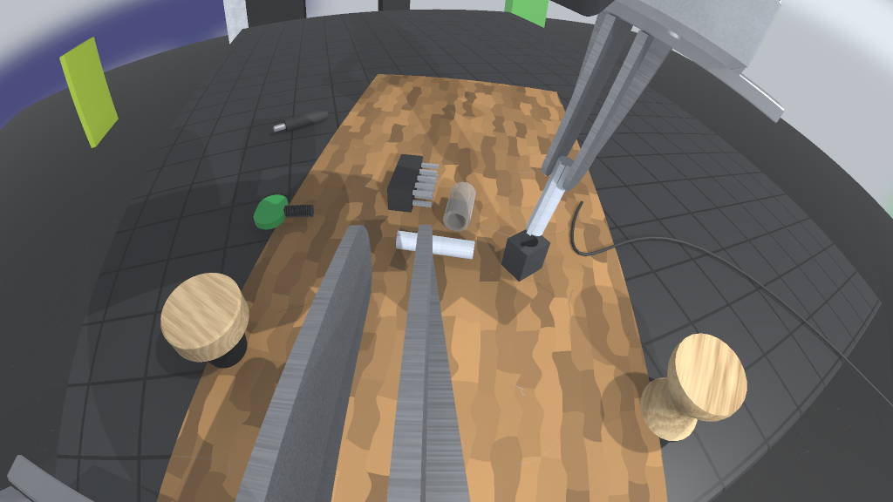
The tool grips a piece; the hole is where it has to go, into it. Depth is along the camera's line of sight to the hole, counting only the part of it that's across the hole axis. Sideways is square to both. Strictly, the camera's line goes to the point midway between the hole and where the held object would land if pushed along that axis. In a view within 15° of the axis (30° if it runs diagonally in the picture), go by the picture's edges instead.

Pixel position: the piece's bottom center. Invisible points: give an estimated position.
(534, 229)
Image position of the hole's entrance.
(529, 240)
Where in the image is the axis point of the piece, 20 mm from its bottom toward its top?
(549, 199)
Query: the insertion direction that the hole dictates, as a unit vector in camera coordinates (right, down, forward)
[-0.06, 0.70, 0.71]
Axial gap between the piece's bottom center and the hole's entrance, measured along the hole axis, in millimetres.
6.1 mm
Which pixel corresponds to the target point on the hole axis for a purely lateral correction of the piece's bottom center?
(531, 232)
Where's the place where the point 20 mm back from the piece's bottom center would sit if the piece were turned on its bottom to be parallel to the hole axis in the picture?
(542, 199)
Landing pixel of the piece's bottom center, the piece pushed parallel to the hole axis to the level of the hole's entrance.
(531, 238)
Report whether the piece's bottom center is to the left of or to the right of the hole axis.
right
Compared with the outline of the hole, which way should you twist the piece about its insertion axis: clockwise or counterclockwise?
Twist it clockwise.
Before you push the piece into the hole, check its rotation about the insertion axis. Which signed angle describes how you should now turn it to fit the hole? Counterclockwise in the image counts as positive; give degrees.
-12°
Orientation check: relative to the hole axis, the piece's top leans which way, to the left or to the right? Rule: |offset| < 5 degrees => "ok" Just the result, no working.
right
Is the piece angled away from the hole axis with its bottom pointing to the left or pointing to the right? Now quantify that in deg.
left, 9 degrees
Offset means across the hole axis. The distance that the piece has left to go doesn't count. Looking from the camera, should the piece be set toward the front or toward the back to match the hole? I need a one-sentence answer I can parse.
It should be set toward the front.
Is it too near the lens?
No
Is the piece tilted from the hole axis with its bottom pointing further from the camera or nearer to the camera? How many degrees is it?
nearer, 4 degrees
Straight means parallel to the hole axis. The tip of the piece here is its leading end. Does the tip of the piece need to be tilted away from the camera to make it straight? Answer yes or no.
yes
